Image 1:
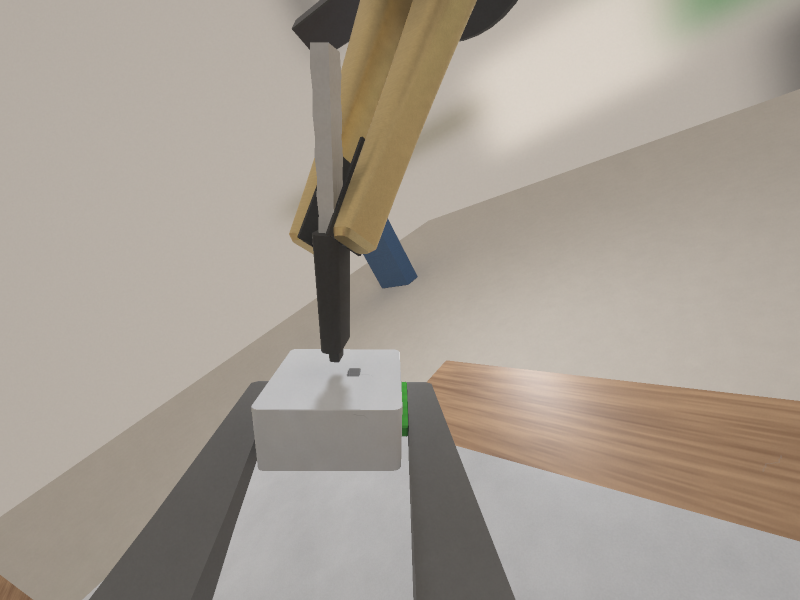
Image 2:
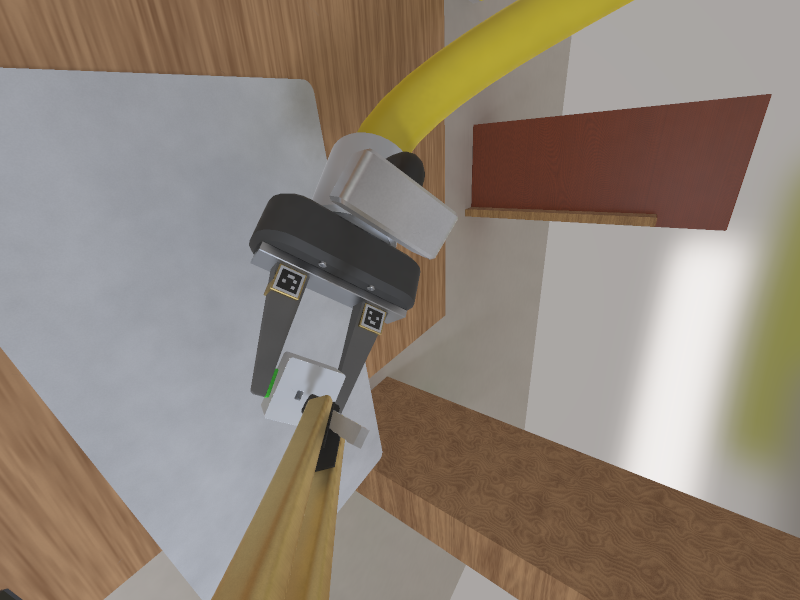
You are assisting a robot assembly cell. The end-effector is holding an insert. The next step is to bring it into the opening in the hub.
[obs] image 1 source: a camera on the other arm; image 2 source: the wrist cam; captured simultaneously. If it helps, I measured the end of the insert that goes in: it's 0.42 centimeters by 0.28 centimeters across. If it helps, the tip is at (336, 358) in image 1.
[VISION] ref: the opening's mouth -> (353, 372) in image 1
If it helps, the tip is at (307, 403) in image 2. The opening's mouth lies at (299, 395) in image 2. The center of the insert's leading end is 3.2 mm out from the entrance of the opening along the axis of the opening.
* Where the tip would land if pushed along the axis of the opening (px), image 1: (336, 368)
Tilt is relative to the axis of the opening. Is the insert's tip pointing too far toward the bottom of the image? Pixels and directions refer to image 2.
Yes
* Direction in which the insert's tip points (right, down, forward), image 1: [-0.04, 0.91, 0.40]
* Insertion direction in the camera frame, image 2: [-0.48, -0.06, 0.88]
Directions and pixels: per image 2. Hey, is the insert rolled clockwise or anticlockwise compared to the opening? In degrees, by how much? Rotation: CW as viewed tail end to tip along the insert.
Unclear from this view: somewhere between 28 deg clockwise and 0 deg. I'd look again from closer, or from another side.
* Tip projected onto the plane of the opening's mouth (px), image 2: (306, 401)
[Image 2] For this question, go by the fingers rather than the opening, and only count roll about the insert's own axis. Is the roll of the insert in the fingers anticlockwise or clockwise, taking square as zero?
Anticlockwise
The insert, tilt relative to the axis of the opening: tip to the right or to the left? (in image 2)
Left
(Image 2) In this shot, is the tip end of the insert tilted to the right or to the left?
It's tilted to the left.
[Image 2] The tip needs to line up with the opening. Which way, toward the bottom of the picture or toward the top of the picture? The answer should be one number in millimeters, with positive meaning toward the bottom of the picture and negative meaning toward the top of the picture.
-3.8
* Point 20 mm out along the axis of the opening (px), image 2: (307, 408)
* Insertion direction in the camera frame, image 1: [-0.02, 0.96, 0.26]
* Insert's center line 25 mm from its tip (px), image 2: (321, 412)
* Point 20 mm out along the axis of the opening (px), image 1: (352, 300)
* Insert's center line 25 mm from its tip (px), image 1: (333, 270)
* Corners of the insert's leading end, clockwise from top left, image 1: (334, 353), (343, 354), (338, 363), (328, 361)
